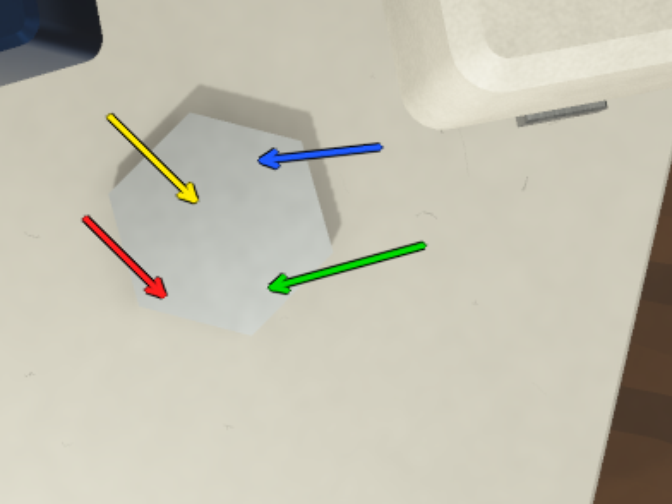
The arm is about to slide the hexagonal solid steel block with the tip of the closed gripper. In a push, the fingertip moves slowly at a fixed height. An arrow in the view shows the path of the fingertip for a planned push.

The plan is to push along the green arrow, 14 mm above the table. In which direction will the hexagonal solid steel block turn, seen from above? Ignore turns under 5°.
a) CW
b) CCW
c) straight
a
